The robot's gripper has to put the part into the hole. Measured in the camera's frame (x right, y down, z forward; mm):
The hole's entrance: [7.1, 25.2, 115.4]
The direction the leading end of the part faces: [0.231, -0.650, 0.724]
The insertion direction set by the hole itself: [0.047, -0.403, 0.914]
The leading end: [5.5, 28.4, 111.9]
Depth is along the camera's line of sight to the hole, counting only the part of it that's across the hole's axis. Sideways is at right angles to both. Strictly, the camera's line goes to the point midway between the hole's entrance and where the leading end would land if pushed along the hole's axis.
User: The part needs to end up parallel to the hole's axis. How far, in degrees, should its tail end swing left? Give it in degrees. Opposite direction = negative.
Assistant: -11.3
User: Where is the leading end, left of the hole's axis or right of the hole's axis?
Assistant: left
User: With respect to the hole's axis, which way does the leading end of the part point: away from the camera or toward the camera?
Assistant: toward
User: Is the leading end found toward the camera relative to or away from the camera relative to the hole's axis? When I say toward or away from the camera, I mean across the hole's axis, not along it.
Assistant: away
